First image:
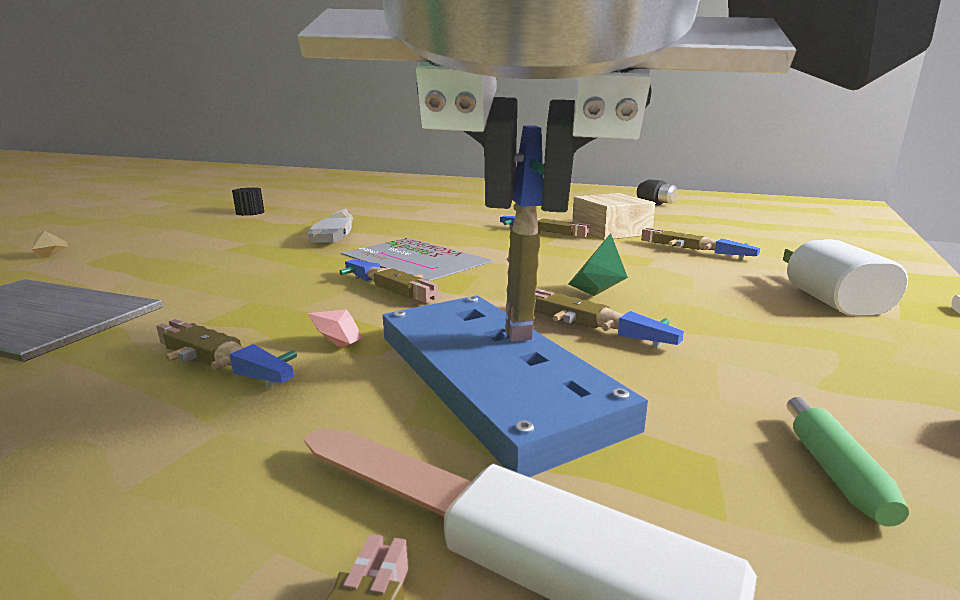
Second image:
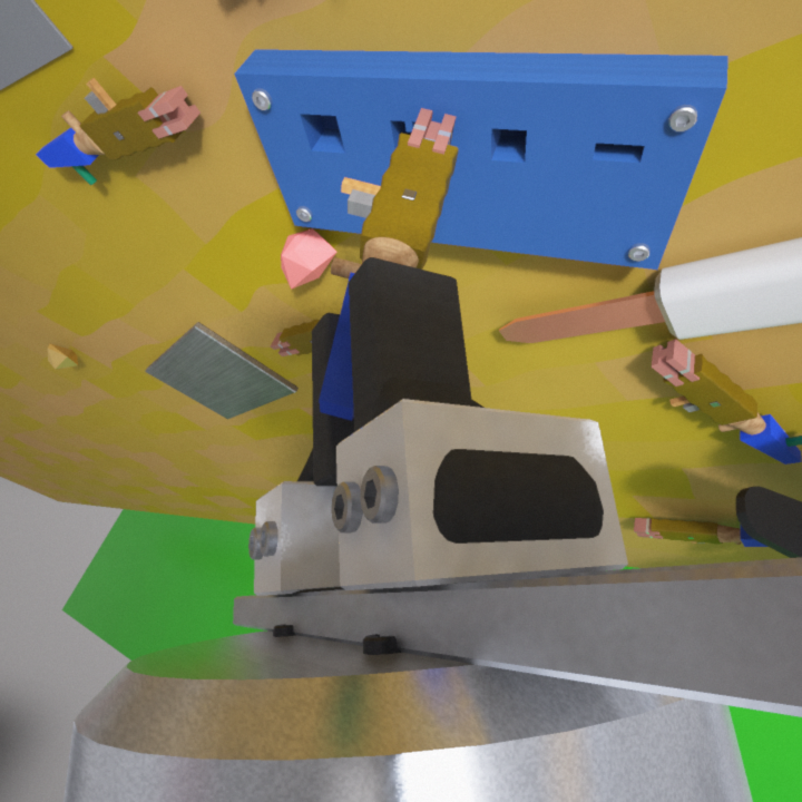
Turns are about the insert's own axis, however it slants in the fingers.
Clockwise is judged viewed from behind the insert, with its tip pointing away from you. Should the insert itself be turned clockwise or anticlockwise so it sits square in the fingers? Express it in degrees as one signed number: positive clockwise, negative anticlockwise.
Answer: 23

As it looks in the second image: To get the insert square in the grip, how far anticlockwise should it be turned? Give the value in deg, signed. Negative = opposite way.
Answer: -23

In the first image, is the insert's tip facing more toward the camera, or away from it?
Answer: away

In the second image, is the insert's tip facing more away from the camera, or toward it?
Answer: away

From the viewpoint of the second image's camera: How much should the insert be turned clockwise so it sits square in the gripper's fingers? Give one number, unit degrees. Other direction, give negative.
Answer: 23
